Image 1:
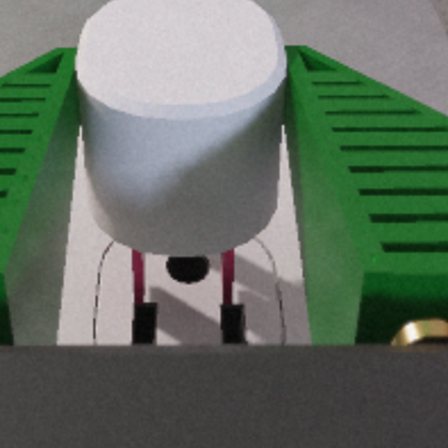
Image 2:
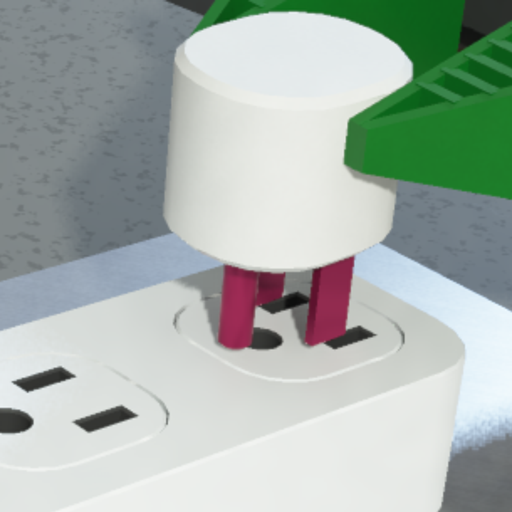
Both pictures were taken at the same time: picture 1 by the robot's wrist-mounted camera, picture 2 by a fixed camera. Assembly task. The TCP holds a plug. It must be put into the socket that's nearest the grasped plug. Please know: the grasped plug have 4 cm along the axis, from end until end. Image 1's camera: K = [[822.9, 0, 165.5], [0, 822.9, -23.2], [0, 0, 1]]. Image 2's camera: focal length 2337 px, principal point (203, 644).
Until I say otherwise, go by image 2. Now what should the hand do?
Swing the plug's upper end 2.7° away from the camera, pivoting on its bottom. Move the plug 3.2 mm right and 4.4 mm away from the camera. Then push it straight in.
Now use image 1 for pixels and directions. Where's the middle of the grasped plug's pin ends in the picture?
(183, 262)
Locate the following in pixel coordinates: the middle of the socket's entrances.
(188, 297)
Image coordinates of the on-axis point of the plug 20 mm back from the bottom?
(182, 160)
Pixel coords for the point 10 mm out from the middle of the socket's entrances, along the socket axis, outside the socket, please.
(190, 250)
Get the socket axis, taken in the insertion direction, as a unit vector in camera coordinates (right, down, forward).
[-0.01, 0.87, 0.50]
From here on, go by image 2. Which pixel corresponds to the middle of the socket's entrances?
(289, 328)
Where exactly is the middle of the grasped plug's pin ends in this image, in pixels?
(266, 331)
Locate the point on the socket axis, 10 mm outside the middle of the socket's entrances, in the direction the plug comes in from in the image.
(297, 262)
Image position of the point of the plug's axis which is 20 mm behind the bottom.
(280, 198)
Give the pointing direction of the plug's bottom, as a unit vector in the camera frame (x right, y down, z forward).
[-0.08, 0.80, 0.59]
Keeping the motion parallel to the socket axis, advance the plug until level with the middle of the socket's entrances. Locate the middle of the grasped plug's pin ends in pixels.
(265, 340)
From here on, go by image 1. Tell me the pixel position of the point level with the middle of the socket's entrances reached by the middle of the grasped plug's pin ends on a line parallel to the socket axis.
(182, 268)
